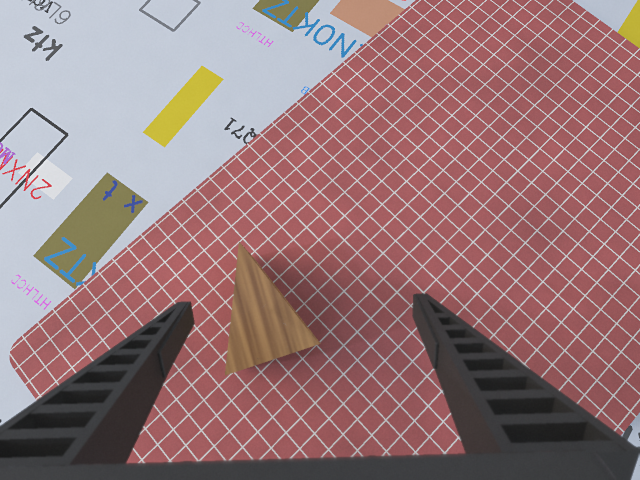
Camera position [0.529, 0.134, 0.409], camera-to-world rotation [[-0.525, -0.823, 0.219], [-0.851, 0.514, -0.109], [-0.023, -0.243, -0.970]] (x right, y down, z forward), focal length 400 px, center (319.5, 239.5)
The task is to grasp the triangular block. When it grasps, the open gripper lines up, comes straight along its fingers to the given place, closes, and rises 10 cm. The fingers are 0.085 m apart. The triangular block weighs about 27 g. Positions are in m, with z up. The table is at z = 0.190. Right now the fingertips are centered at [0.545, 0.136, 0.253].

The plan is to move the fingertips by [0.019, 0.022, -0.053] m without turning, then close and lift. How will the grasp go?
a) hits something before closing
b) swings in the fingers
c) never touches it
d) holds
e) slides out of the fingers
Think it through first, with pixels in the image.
Open fingertips: [172, 310] and [335, 304]
Their height above the table: 0.010 m
Way in: clear.
The fingers overlap it by 0.035 m from their tips.
Width at the pads: 0.041 m
Once gripped, the pads press on it head-on.
Weight: about 27 g
Center of mass: [266, 320]
The pads can hold that.
Answer: d

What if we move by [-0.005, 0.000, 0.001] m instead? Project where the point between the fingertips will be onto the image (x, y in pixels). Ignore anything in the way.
[308, 319]

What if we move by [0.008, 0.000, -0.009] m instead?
[293, 293]

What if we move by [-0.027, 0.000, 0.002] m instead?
[340, 371]

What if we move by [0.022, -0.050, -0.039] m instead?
[369, 224]

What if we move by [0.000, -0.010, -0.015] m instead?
[325, 298]

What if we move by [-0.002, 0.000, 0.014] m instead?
[302, 310]

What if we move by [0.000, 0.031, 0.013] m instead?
[222, 354]
